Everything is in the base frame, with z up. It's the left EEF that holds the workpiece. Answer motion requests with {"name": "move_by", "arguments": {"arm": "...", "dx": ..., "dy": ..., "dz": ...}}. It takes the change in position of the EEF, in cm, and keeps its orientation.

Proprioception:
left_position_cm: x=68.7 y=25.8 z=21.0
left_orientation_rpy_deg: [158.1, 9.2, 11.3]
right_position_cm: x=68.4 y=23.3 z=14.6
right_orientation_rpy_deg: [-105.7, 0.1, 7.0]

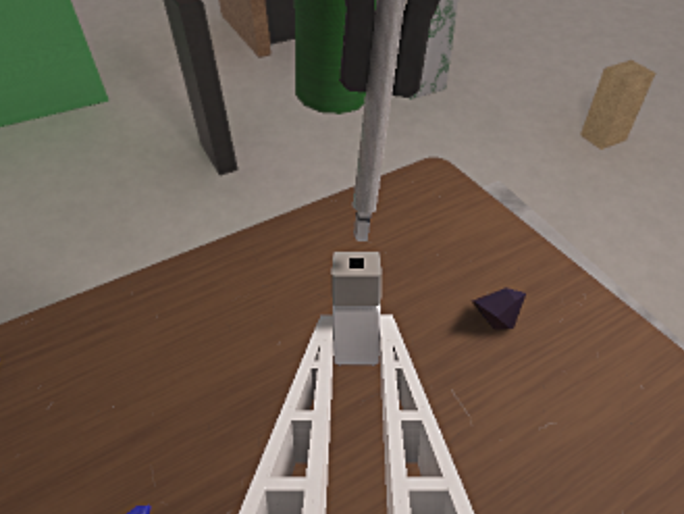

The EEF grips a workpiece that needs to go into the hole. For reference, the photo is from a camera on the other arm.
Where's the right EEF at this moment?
x=68.4 y=23.3 z=14.6
